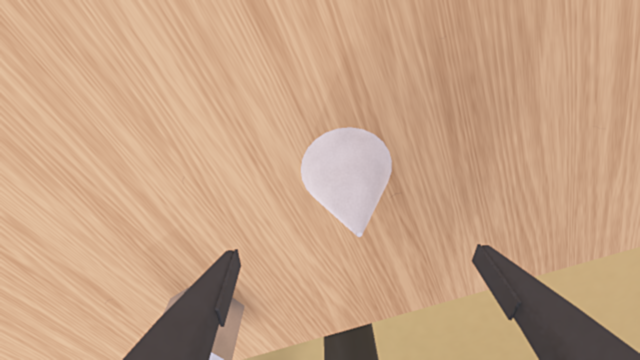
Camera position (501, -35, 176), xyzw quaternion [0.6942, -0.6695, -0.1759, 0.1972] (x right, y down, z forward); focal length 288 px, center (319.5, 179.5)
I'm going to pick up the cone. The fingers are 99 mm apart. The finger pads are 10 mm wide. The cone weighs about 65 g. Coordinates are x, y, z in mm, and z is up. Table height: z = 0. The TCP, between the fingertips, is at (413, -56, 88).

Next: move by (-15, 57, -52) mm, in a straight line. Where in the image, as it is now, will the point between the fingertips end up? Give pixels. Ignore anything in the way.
(248, 207)

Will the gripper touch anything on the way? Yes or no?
Yes
